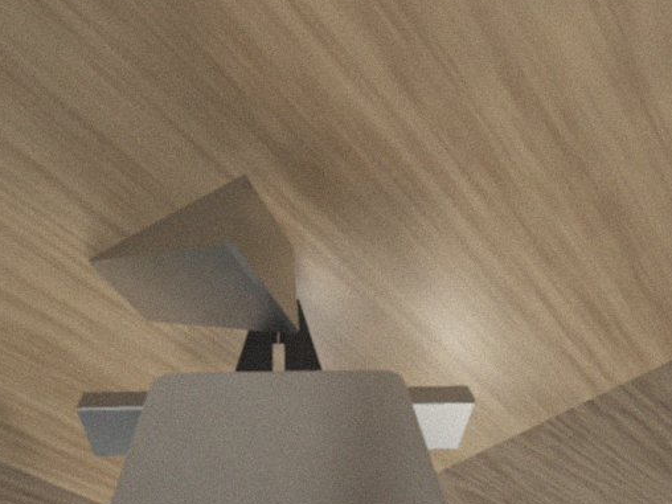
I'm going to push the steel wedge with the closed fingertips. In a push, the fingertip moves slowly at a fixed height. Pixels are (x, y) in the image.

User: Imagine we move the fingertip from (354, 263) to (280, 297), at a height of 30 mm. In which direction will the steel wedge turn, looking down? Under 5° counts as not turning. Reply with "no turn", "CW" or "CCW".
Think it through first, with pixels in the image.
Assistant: In the image, it goes mostly left.
The center of mass is at (207, 264). Projected to the push's height, it's at (201, 286).
The push's line passes below the center of mass.
Pushing left, below the center of mass, turns it clockwise.
Answer: CW
